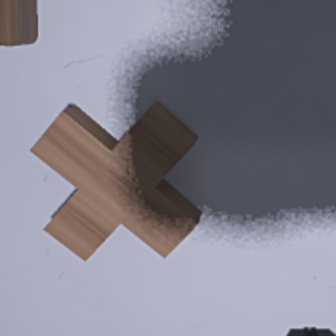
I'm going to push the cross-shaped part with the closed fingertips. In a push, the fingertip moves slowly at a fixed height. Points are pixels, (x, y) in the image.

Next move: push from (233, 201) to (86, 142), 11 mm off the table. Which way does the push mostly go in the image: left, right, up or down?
left

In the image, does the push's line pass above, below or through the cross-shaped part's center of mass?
Above it

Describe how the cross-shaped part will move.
It slides, and turns counterclockwise by about 45° (seen from above).
